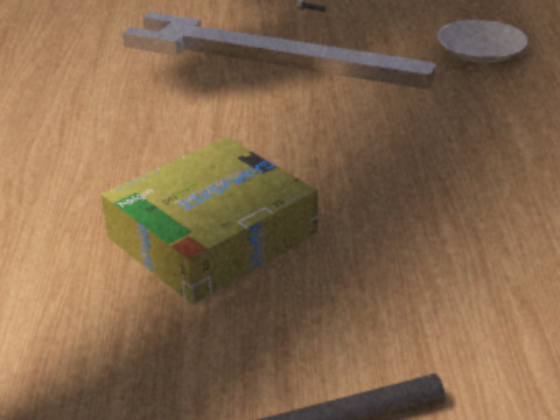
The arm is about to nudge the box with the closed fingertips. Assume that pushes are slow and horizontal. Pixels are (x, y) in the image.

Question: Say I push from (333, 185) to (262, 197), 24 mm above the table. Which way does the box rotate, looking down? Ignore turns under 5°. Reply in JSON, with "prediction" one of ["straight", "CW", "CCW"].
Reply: {"prediction": "straight"}
